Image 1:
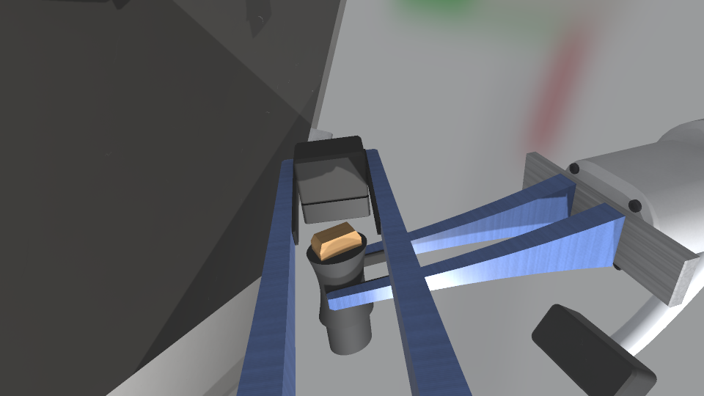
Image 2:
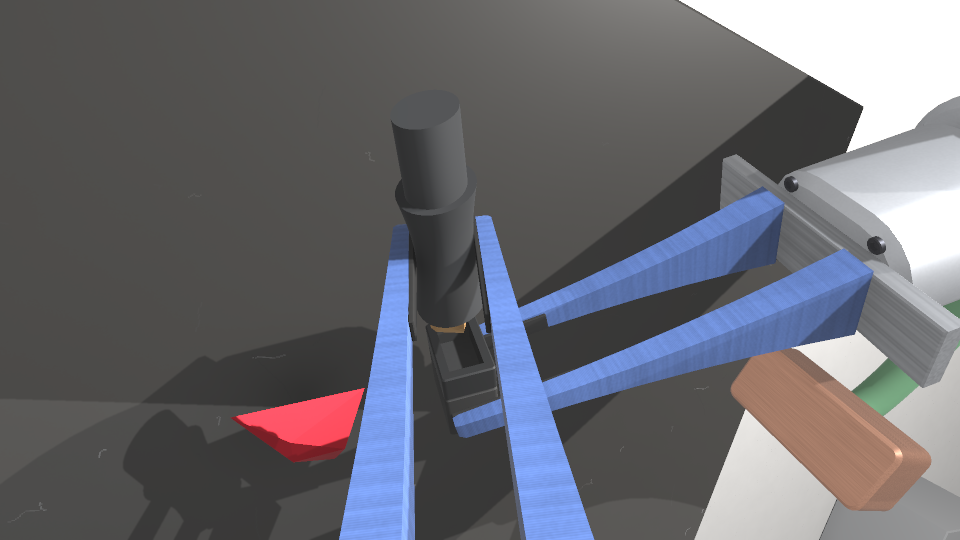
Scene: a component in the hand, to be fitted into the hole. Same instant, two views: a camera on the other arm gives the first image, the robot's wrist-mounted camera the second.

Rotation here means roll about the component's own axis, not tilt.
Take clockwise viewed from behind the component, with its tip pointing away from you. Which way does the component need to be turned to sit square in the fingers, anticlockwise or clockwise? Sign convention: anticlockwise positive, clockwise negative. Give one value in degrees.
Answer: 12.7
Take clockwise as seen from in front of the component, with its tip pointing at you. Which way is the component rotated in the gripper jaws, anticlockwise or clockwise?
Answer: Anticlockwise
